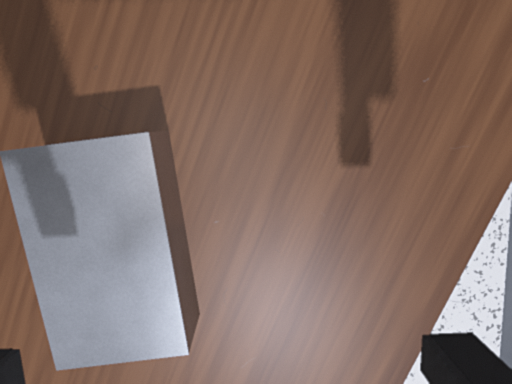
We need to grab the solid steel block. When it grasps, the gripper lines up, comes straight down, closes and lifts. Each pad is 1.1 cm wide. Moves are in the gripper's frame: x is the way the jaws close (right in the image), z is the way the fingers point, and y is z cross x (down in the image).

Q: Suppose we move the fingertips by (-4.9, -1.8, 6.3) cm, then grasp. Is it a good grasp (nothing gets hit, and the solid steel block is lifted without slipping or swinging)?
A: Yes

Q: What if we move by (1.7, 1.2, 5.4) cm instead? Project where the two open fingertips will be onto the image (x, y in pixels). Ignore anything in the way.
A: (150, 304) and (400, 296)
